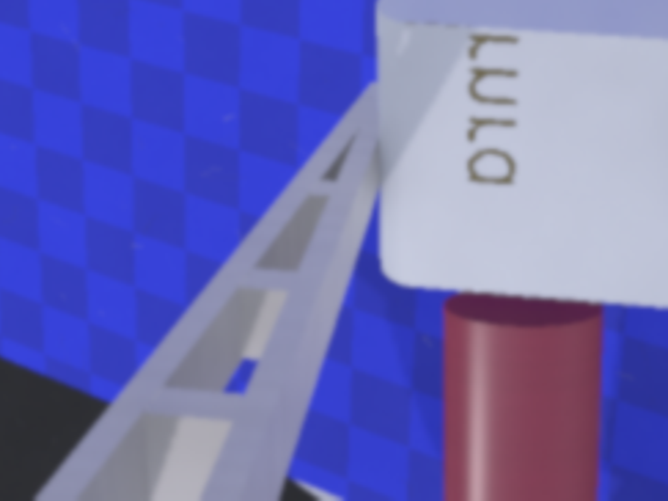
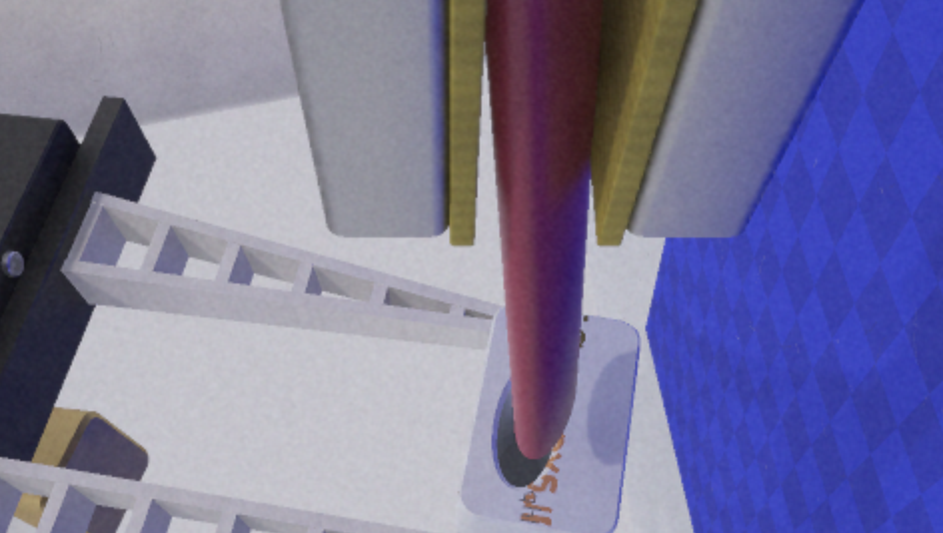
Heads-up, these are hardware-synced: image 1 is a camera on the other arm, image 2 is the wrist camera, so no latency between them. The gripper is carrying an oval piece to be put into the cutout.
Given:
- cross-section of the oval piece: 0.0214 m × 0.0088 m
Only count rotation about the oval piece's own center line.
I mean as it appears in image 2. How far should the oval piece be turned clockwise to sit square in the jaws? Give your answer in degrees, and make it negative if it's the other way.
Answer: -15
